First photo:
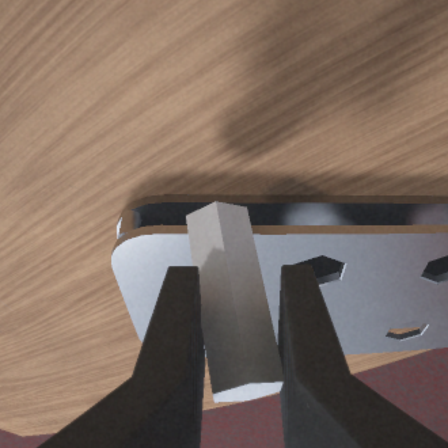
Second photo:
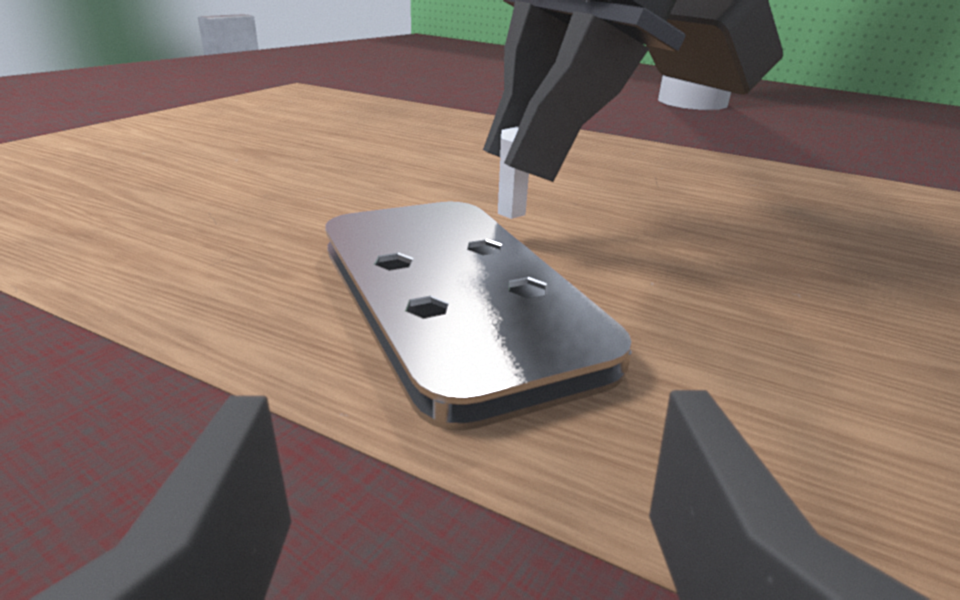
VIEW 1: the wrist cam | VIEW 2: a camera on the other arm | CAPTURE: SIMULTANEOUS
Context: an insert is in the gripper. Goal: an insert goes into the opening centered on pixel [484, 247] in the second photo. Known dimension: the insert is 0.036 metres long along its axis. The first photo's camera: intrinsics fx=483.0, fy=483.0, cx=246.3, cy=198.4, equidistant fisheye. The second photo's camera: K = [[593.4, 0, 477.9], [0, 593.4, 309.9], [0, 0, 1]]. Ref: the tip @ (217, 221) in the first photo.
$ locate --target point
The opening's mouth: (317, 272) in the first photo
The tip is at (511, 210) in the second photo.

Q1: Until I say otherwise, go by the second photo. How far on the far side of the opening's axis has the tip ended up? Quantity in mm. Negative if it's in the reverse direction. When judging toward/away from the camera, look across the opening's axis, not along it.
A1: 33.7

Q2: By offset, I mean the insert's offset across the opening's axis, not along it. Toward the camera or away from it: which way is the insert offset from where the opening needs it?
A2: Away

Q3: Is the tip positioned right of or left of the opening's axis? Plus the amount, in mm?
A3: 10.6 mm right

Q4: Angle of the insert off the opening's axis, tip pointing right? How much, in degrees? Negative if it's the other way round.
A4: 1

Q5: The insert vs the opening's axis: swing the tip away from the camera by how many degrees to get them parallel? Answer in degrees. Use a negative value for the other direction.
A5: -11

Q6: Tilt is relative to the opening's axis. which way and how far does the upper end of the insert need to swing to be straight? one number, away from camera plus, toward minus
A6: +11°

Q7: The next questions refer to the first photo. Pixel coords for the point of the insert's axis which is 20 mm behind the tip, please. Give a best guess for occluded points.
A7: (233, 310)

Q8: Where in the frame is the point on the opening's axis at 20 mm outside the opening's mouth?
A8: (325, 344)

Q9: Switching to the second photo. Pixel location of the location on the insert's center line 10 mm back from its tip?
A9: (513, 190)

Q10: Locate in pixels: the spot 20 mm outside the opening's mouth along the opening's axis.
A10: (486, 199)

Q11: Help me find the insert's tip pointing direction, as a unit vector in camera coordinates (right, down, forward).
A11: [-0.02, 0.74, 0.67]

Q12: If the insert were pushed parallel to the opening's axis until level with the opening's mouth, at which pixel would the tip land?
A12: (511, 217)

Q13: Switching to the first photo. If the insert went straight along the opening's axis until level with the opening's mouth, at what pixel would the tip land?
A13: (217, 208)
